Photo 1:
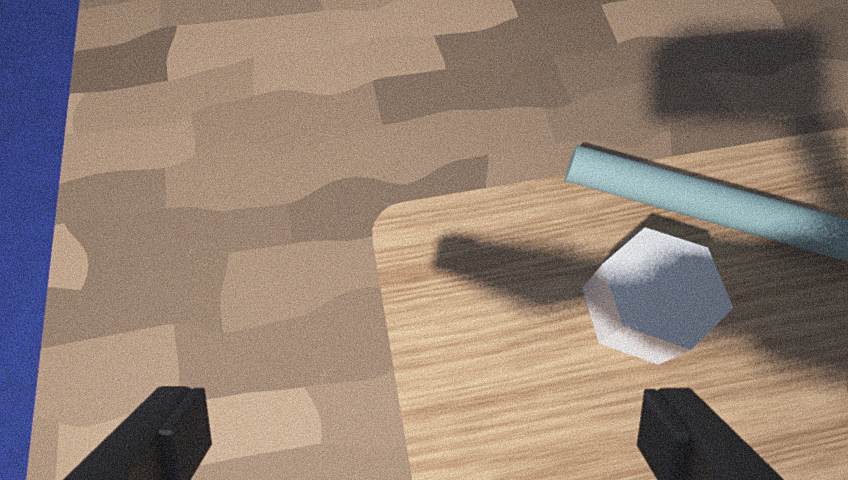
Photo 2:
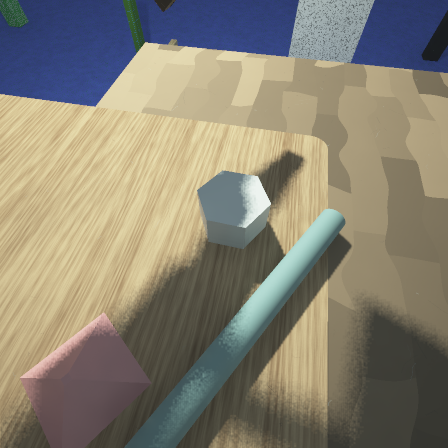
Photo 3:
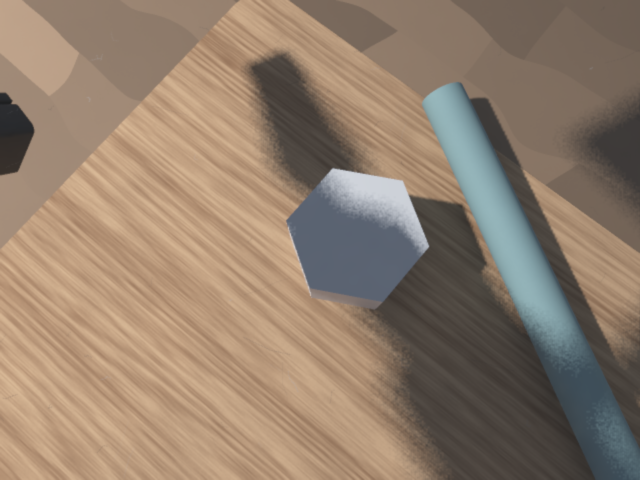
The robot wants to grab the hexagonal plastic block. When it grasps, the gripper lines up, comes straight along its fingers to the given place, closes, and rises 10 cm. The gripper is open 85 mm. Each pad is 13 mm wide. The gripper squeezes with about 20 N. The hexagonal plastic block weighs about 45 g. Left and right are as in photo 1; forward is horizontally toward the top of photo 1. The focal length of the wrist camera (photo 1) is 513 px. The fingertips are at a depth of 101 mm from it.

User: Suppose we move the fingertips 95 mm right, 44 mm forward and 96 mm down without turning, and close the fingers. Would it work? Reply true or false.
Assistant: true

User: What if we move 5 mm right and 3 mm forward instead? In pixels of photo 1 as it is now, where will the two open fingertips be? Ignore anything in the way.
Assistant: [239, 398] and [663, 400]

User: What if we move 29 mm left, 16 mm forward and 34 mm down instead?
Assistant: [162, 364] and [474, 364]

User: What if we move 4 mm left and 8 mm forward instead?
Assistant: [197, 376] and [614, 377]

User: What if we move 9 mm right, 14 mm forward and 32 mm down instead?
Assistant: [299, 369] and [618, 370]

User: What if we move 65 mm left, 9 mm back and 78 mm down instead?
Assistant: [99, 466] and [356, 466]

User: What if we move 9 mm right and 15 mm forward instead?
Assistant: [265, 338] and [670, 339]

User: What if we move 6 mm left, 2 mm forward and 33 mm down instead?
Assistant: [238, 417] and [566, 418]
